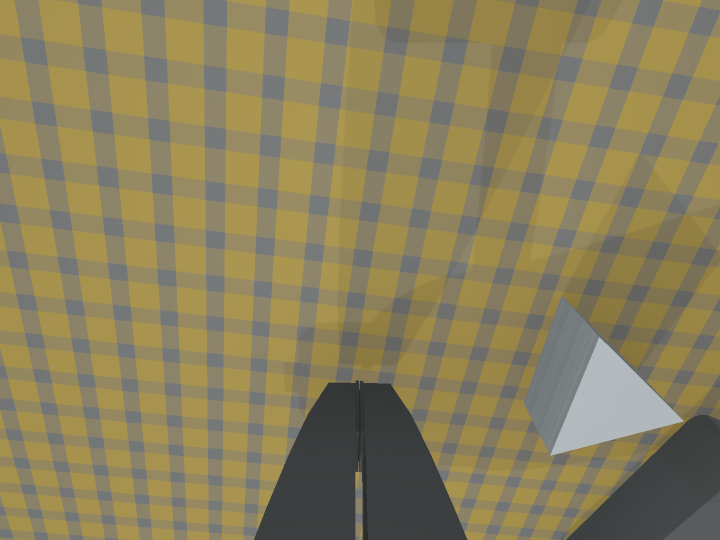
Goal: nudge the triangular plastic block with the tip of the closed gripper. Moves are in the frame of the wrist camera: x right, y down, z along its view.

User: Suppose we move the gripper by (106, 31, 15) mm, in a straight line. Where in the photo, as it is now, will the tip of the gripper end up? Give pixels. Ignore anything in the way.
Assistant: (658, 474)

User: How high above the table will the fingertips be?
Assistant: 8 mm

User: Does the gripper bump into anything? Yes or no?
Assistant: Yes
